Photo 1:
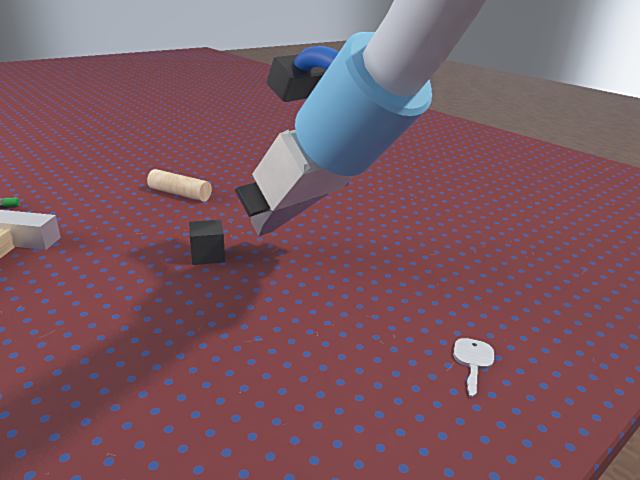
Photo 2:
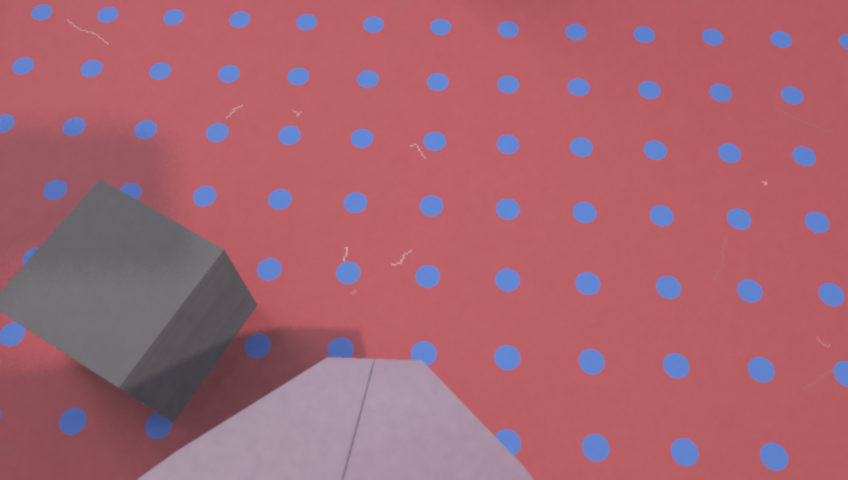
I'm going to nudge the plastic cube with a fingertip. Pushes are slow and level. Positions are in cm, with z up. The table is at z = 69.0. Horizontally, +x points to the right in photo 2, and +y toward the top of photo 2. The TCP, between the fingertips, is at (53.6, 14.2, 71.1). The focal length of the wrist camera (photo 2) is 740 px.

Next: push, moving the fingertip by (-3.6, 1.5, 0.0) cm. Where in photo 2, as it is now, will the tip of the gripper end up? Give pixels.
(176, 315)

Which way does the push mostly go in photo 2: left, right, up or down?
left

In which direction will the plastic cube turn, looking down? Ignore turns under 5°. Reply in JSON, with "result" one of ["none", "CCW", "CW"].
{"result": "none"}

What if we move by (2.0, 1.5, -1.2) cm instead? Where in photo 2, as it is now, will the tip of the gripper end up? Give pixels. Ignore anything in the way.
(483, 334)
